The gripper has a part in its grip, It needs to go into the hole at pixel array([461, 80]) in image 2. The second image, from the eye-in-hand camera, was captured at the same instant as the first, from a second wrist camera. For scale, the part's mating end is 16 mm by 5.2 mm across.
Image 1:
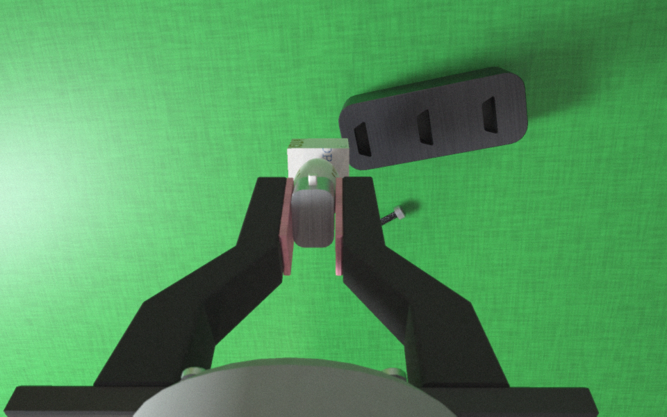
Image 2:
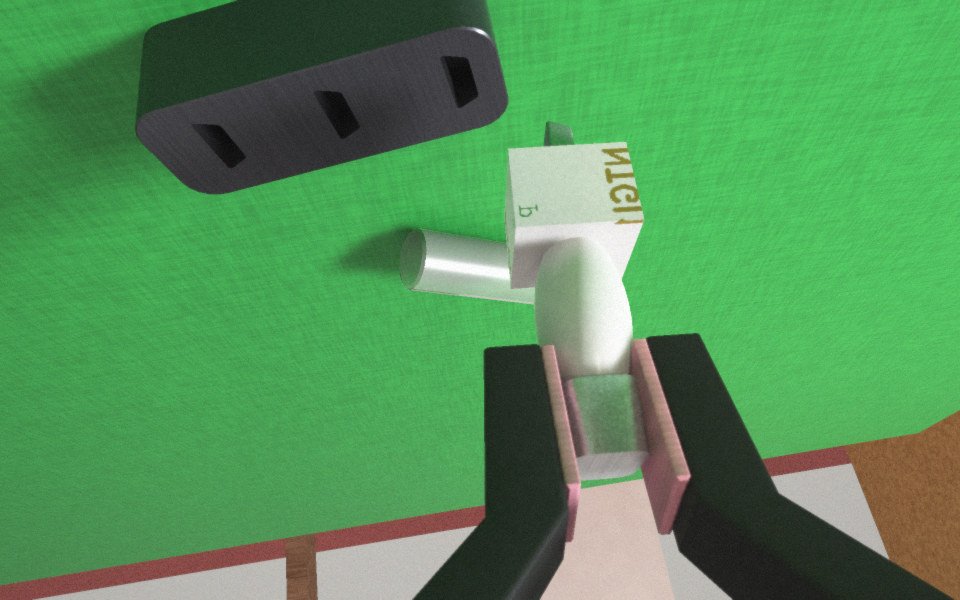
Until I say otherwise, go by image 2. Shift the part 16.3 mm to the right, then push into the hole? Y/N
No. That move goes the wrong way. Tilt the part's tail end 4 degrees to the right, pivoting on its tip. Turn it 12 degrees anticlockwise, as seen from its tail end. Shift the part 16.3 mm to the left. Then slide it straight in.

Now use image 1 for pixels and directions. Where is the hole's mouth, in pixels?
(362, 140)

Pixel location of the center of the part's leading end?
(321, 159)

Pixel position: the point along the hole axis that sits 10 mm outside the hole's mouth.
(361, 145)

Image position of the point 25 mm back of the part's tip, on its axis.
(318, 178)

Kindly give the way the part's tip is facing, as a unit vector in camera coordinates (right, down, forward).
[0.02, -0.36, 0.93]

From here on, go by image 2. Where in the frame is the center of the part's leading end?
(555, 145)

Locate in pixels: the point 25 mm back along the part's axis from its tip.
(571, 252)

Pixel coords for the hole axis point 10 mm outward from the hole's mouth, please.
(467, 115)

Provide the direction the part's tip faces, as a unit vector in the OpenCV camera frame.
[-0.07, -0.89, 0.45]

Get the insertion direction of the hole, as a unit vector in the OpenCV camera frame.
[-0.15, -0.88, 0.45]

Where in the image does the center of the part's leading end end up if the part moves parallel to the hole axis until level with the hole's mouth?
(534, 62)

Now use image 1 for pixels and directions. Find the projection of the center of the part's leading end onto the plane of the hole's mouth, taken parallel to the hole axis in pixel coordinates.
(327, 146)

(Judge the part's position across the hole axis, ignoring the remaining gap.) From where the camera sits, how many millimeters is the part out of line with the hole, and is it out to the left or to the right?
16.0 mm, to the left

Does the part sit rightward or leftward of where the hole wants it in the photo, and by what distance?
Leftward, 16.0 mm
